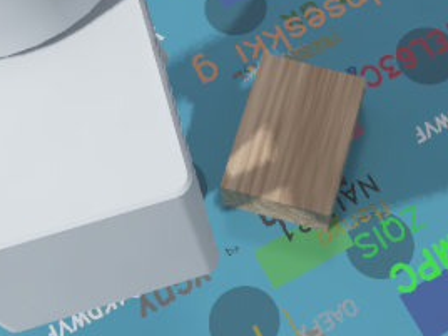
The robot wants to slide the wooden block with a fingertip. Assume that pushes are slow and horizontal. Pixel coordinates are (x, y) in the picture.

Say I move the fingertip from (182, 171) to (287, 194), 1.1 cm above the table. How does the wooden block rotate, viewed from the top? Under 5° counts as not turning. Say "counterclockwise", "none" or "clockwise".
counterclockwise
